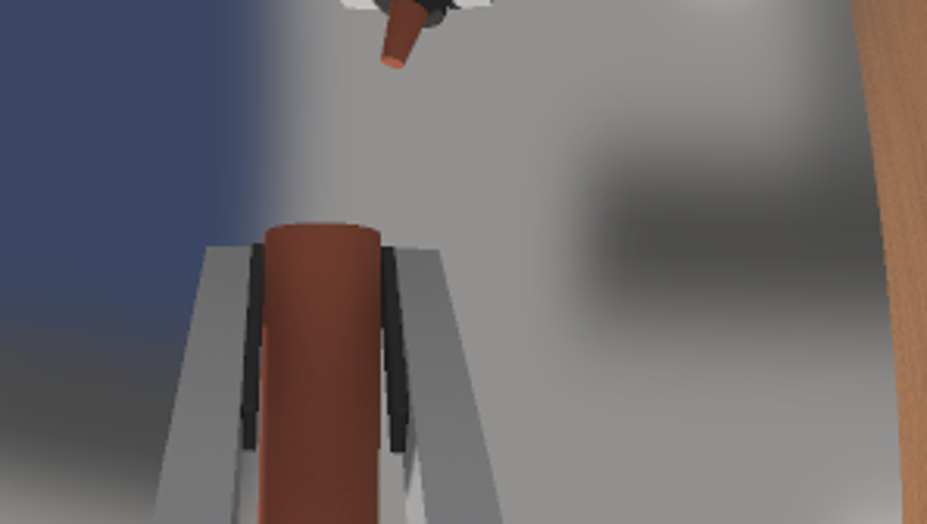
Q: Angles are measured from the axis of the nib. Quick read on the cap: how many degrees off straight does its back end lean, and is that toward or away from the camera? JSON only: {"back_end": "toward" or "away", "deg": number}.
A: {"back_end": "away", "deg": 3}
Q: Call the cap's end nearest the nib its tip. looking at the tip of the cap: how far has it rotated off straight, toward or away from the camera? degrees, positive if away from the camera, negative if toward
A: -3°
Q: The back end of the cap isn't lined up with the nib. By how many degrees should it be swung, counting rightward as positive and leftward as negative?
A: -18°
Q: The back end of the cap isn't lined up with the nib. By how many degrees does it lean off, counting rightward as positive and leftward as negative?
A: +18°
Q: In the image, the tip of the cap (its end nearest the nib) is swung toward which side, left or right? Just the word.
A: left
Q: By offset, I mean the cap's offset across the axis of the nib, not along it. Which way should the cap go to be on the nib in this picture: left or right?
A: right
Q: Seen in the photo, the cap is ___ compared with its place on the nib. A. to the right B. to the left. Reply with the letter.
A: B
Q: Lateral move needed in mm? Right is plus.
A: 2 mm
